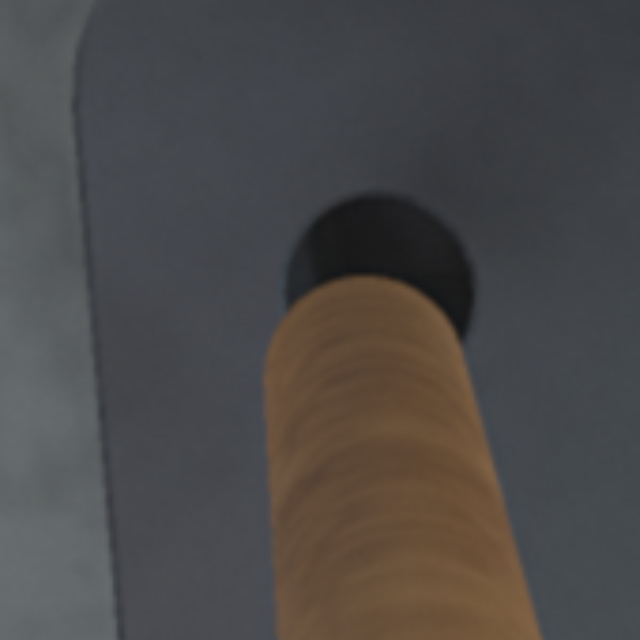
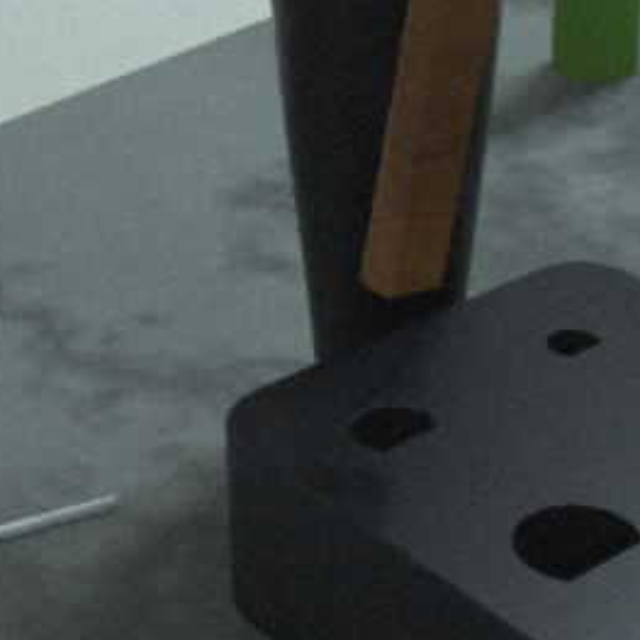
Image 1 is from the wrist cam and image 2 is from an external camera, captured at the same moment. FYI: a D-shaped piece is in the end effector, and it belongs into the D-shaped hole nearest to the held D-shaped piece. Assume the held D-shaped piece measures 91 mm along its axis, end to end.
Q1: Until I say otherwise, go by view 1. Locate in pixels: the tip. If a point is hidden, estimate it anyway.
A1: (364, 380)
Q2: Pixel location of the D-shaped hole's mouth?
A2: (378, 298)
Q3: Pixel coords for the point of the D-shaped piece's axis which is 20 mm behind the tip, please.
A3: (383, 491)
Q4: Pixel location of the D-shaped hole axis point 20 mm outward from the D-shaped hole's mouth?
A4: (349, 360)
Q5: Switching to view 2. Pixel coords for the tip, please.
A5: (400, 282)
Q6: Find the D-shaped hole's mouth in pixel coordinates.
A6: (393, 426)
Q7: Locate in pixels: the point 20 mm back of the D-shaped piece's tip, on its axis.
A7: (423, 163)
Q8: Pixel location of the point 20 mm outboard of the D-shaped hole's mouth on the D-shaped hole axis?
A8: (393, 315)
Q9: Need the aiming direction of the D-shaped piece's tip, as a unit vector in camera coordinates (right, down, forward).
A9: [-0.15, 0.92, 0.36]
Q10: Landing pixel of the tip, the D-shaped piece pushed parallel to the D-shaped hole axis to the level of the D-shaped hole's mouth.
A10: (400, 423)
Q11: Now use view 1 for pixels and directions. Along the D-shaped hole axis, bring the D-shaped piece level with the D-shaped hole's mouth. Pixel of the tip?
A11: (400, 298)
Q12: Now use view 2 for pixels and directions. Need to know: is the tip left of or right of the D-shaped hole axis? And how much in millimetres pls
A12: Right, 1.2 mm
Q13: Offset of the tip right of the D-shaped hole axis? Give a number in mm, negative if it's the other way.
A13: +1.2
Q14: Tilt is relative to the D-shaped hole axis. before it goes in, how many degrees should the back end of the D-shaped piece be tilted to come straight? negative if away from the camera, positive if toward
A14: +2°
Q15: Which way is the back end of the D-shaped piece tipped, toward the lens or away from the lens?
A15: Away from the lens
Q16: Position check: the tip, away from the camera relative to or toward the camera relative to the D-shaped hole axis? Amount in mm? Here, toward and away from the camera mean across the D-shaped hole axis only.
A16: Away, 1.0 mm
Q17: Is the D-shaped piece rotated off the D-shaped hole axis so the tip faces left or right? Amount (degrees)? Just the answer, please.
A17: Left, 9 deg
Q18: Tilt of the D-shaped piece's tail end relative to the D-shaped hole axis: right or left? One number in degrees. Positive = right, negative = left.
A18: +9
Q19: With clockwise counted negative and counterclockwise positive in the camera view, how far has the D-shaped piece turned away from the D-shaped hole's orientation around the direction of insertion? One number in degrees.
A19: -2°
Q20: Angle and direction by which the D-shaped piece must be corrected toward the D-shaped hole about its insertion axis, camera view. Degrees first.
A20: 2° counterclockwise
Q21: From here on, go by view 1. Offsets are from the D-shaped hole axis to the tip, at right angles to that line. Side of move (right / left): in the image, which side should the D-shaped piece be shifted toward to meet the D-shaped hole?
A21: Left
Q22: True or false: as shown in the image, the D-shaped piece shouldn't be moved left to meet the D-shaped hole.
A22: False
